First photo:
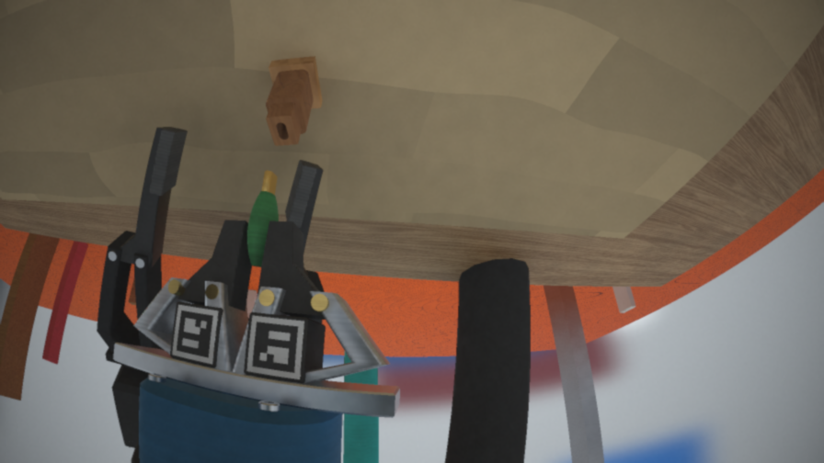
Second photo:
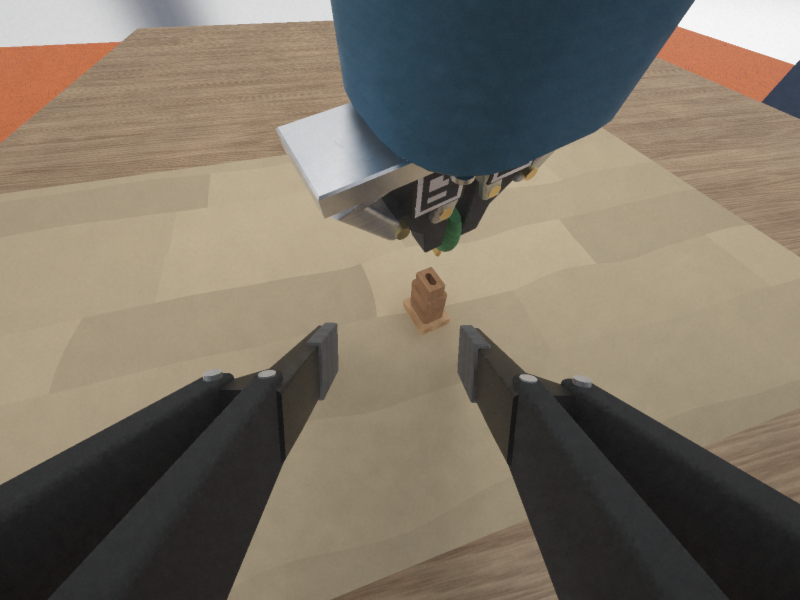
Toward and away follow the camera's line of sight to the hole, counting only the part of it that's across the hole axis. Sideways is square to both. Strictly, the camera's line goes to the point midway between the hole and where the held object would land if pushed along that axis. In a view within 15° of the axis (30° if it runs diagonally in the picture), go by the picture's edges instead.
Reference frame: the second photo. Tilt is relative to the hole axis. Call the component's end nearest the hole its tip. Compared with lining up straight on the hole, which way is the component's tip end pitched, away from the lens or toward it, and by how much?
Away from the lens, 20.2°

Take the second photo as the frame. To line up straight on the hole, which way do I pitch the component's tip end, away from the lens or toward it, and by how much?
Toward the lens, 20.2°

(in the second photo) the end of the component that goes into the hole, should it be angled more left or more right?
right
